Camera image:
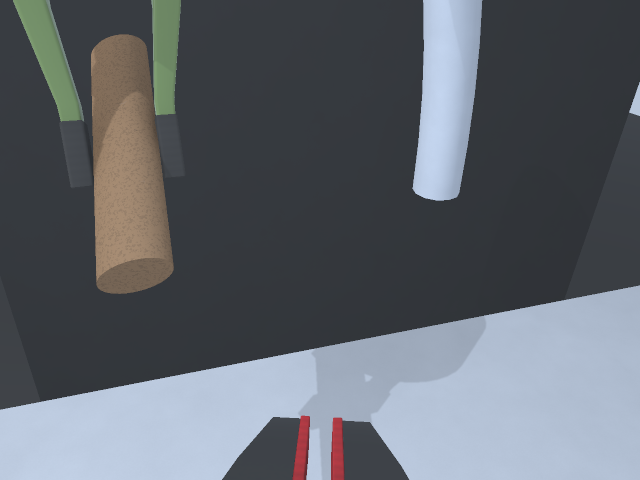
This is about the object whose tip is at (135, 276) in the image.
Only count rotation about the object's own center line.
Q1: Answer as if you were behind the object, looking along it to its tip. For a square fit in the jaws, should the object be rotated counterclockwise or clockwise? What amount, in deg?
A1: Counterclockwise, 28 degrees
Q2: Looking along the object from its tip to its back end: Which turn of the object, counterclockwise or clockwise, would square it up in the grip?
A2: Clockwise
